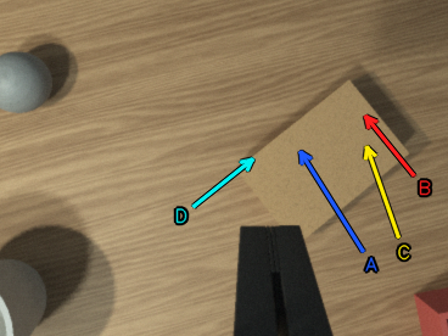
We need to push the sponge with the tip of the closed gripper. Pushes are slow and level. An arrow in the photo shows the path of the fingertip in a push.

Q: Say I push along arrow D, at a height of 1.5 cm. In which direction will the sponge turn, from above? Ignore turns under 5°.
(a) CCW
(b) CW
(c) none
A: b
